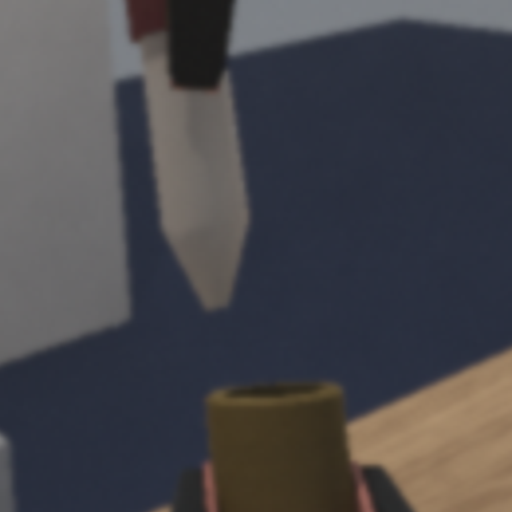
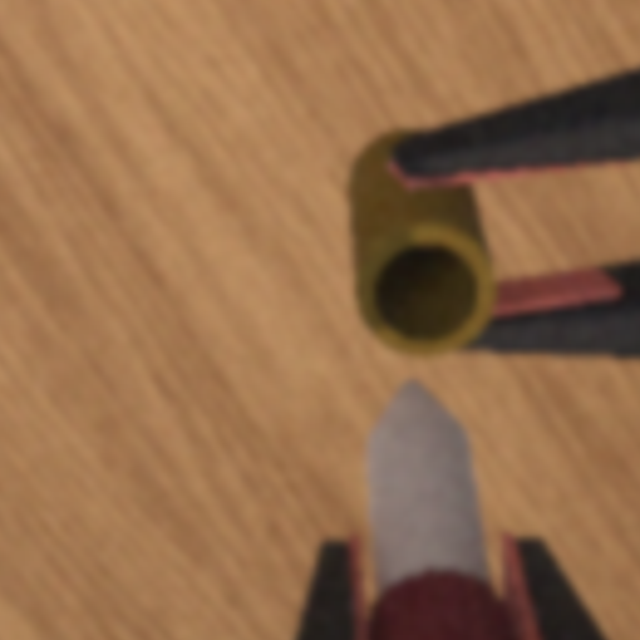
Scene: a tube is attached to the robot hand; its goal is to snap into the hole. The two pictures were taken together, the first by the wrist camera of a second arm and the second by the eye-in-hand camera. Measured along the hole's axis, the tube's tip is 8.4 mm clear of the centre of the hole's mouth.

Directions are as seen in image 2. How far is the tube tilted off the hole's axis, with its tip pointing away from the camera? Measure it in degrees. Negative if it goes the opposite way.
-3
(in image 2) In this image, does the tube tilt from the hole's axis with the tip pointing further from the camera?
no
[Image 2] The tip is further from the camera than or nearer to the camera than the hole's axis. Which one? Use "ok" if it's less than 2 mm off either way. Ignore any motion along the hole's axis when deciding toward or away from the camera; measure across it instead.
further
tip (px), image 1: (216, 307)
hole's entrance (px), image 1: (273, 391)
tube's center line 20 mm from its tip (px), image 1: (191, 118)
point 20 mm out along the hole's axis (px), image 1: (255, 191)
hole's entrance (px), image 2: (426, 292)
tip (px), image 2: (411, 389)
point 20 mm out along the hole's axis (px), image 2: (444, 413)
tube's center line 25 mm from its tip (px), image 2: (433, 589)
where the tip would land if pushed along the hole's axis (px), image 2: (405, 340)
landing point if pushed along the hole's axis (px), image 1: (223, 392)
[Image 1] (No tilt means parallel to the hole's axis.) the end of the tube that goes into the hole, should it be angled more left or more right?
left
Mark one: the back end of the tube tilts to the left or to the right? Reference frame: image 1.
left
